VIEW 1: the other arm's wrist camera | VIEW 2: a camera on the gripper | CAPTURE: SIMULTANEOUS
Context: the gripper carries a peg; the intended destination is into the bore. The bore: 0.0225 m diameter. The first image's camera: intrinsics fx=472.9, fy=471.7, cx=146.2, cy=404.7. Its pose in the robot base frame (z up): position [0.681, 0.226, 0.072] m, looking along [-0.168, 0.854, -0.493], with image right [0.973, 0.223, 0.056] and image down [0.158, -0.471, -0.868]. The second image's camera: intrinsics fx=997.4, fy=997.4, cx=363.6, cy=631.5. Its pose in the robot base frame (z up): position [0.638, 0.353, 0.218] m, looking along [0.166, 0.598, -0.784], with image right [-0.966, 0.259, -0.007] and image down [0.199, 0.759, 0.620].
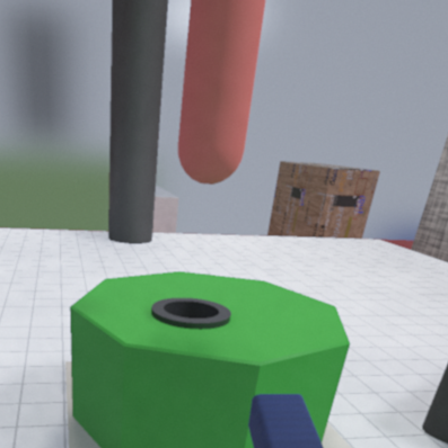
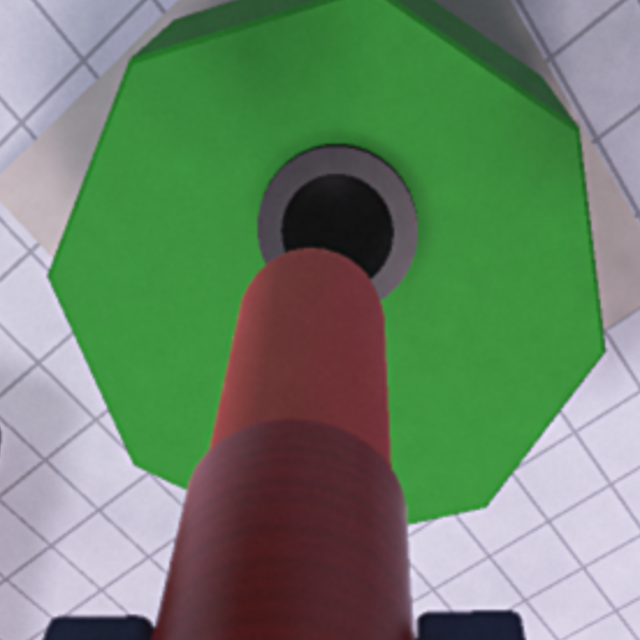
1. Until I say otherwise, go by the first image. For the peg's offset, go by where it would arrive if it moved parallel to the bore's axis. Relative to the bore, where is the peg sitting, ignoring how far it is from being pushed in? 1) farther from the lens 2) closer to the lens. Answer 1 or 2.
2
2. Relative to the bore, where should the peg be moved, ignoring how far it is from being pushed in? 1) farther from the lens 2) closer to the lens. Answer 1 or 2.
1
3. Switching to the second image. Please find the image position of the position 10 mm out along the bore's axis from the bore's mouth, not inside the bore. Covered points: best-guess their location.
[336, 249]
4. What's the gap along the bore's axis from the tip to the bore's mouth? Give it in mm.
46.3 mm
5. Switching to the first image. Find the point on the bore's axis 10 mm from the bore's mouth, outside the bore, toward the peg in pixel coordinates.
[193, 284]
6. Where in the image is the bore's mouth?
[191, 309]
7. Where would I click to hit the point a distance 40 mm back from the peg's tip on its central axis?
[223, 40]
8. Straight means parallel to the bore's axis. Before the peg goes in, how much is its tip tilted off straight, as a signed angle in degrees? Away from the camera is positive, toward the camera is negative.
-3°
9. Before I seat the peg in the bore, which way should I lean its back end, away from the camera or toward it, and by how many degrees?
Toward the camera, by 3 degrees.
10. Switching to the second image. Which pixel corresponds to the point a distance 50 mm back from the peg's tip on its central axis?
[300, 463]
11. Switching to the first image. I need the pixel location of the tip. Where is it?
[206, 183]
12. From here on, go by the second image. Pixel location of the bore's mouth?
[337, 233]
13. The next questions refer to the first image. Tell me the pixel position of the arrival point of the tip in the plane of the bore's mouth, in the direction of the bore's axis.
[192, 313]
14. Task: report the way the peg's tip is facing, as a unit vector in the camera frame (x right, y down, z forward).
[-0.07, 0.89, 0.45]
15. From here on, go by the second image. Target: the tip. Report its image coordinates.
[314, 297]
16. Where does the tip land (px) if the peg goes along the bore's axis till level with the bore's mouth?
[325, 213]
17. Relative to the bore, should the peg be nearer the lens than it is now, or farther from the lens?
Farther
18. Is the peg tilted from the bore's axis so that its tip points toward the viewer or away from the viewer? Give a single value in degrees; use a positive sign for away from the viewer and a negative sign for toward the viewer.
-3
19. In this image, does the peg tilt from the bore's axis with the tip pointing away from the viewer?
No
